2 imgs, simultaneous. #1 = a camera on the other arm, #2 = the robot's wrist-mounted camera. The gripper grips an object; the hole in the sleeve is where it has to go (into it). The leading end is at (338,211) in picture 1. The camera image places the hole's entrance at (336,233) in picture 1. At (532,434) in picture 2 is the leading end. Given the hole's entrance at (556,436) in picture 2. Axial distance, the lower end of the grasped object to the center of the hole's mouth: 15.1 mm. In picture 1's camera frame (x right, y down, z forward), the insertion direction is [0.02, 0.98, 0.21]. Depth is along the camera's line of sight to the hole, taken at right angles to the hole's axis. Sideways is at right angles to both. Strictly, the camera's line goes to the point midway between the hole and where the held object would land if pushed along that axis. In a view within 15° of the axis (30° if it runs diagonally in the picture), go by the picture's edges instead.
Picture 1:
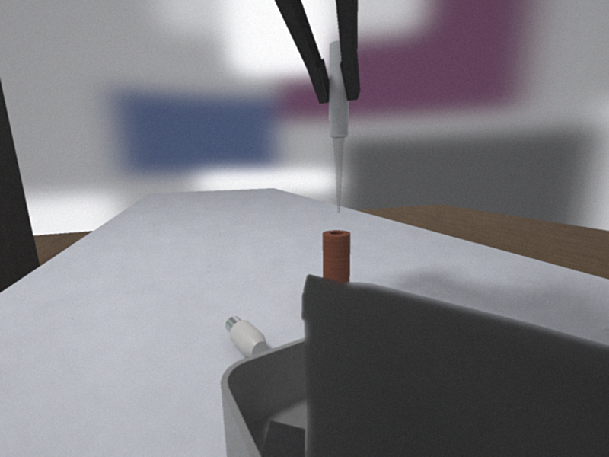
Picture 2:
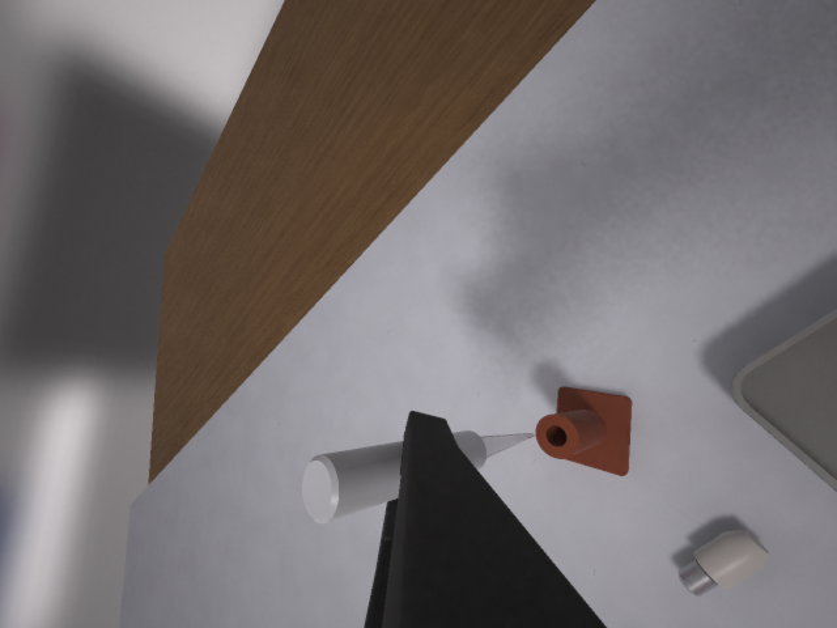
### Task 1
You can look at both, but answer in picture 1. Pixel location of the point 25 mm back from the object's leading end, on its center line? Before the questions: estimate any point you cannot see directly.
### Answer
(338,178)
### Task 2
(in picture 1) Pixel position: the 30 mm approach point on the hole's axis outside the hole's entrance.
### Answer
(336,192)
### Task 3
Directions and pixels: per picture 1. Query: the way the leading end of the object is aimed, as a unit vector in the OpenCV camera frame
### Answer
[0.02, 0.98, 0.21]
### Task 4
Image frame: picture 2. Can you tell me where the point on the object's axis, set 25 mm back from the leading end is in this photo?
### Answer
(508,440)
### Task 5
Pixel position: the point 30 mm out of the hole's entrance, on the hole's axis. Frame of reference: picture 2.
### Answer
(531,443)
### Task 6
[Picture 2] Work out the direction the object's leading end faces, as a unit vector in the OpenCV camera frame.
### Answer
[0.66, 0.17, 0.73]
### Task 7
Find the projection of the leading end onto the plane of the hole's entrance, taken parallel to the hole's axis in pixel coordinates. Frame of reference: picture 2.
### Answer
(544,431)
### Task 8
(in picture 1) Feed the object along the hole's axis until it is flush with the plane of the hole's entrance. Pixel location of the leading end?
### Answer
(338,231)
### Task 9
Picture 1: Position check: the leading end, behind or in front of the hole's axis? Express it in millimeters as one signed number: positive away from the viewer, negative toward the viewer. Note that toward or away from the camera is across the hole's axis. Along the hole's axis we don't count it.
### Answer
6
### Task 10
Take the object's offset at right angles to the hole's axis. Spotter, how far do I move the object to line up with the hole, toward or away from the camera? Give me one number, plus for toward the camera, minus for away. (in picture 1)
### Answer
+6 mm
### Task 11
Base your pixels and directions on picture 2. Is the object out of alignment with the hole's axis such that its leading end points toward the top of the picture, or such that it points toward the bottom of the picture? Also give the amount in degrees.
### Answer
up, 0.3°
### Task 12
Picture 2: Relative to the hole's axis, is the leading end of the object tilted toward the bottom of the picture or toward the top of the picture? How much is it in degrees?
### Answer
up, 0.3°
